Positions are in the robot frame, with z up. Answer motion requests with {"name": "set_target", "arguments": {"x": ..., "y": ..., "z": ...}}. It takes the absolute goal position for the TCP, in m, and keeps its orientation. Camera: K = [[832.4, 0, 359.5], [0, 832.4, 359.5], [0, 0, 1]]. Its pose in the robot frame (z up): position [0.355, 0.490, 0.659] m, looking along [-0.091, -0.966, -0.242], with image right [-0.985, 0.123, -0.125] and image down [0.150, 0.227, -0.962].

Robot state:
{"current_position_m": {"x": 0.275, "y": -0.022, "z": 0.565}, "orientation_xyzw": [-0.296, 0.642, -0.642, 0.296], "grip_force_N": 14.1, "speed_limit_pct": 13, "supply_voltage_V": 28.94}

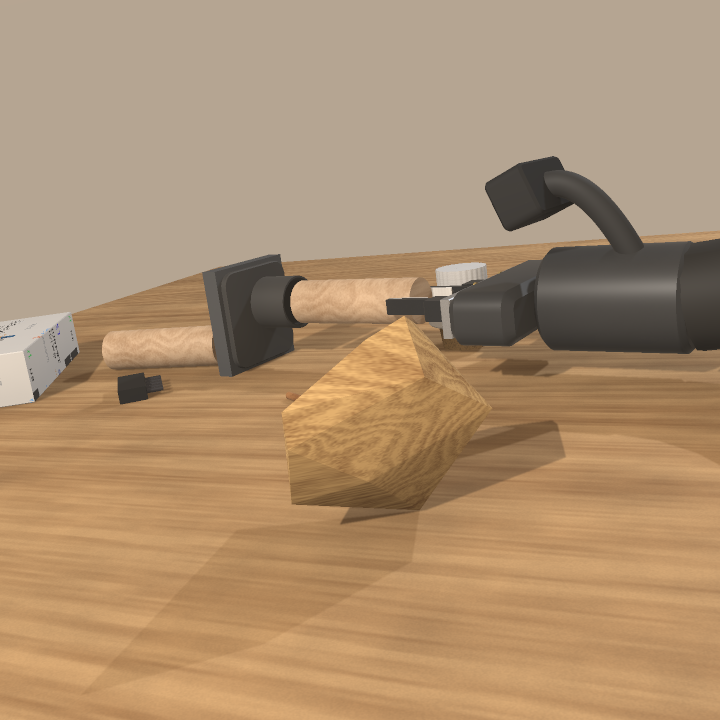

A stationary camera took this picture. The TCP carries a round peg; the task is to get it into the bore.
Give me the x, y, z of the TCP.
{"x": 0.275, "y": -0.022, "z": 0.565}
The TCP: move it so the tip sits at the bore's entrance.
{"name": "set_target", "arguments": {"x": 0.278, "y": -0.024, "z": 0.565}}
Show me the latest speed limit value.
13%
